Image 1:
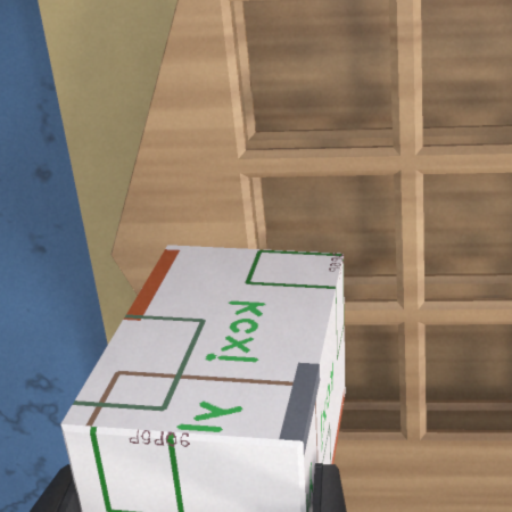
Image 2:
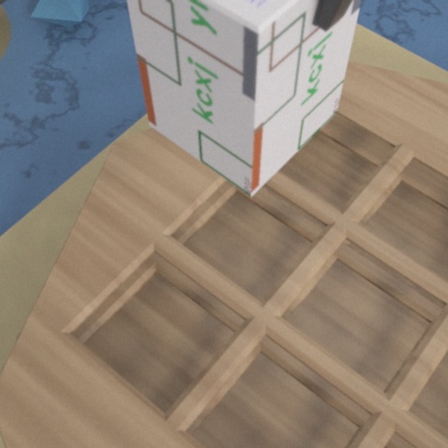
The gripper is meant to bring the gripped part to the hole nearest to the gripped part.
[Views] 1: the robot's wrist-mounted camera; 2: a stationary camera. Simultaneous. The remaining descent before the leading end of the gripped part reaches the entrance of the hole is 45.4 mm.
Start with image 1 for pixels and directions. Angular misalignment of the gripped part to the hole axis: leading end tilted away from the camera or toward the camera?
toward
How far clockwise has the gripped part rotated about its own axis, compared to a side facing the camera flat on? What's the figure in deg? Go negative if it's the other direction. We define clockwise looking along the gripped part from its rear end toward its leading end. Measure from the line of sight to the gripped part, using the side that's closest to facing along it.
-19
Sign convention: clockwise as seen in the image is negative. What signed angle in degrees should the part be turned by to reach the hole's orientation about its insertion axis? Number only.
3
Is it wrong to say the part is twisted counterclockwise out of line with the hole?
Yes
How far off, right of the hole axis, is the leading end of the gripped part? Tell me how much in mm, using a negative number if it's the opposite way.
-11.0
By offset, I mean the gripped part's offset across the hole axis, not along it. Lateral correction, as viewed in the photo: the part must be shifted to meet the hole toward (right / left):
Right
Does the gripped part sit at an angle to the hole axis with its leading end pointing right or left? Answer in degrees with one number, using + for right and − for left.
1
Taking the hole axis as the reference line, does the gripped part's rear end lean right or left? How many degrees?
left, 1°
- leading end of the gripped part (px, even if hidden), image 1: [260, 320]
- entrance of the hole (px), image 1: [324, 243]
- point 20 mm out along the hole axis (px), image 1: [317, 278]
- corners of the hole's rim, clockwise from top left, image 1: [247, 179], [393, 176], [397, 304], [261, 305]
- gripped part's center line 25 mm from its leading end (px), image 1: [236, 391]
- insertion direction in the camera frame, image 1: [0.06, -0.41, 0.91]
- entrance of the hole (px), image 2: [249, 227]
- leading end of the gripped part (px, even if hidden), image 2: [242, 120]
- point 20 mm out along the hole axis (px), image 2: [255, 195]
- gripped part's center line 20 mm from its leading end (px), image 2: [243, 71]
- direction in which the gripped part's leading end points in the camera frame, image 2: [0.04, 0.49, 0.87]
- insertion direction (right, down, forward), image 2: [-0.03, 0.51, 0.86]
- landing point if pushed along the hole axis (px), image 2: [232, 206]
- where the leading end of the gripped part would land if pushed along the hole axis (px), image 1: [287, 234]
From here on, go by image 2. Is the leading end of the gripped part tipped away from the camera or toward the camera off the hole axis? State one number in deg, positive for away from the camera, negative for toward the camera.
2
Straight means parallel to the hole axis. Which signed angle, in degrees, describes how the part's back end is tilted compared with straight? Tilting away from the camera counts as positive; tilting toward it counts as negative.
-2°
